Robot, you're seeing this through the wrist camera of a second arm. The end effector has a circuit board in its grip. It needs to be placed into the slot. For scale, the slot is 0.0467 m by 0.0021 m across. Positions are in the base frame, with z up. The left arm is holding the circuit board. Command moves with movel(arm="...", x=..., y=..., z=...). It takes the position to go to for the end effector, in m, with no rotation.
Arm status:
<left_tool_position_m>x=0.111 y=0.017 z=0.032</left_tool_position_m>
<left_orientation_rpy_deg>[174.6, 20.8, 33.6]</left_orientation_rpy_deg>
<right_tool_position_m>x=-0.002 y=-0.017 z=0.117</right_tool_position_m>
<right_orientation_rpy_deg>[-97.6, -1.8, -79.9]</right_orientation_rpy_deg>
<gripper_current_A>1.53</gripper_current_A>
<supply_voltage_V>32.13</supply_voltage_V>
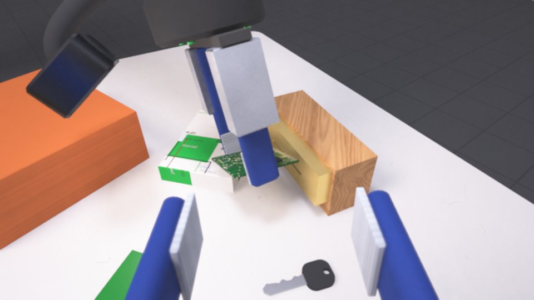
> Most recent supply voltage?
32.13 V
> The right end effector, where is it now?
x=-0.002 y=-0.017 z=0.117
